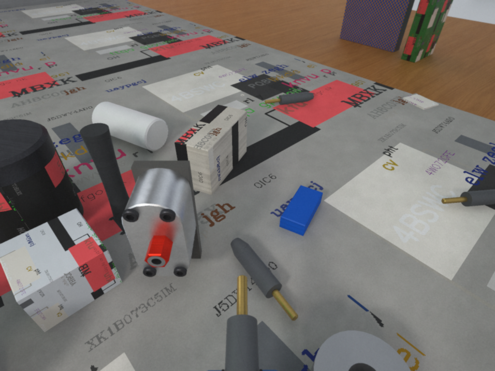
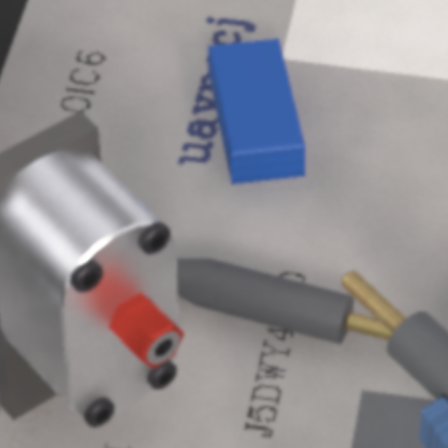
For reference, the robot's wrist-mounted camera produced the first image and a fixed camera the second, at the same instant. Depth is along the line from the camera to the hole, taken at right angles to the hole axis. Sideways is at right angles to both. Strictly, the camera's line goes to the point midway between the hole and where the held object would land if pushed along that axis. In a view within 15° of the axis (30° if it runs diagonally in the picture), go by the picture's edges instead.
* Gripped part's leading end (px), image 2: (347, 276)
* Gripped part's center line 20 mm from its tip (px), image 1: (242, 327)
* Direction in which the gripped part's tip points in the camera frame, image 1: [-0.01, -0.65, 0.76]
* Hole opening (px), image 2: (163, 347)

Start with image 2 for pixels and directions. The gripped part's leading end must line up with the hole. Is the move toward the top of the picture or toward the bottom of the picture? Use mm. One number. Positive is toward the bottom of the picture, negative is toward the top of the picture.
33.5
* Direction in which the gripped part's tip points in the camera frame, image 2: [-0.64, -0.60, 0.48]
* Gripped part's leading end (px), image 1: (242, 276)
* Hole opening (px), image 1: (156, 261)
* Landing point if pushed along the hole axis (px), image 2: (316, 247)
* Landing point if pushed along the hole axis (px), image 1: (242, 257)

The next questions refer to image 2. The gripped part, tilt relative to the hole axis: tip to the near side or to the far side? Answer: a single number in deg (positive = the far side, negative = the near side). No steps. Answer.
0.0
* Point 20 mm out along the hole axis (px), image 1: (145, 306)

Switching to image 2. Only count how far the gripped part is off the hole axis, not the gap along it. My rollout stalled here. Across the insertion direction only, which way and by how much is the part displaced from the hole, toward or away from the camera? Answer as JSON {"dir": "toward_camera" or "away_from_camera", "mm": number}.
{"dir": "away_from_camera", "mm": 14.3}
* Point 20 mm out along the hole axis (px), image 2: (229, 414)
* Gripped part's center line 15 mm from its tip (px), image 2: (398, 324)
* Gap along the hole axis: 9.4 mm

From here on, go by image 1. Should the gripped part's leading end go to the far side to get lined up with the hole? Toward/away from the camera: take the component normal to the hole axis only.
Yes

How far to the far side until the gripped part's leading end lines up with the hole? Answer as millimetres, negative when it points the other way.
8.8
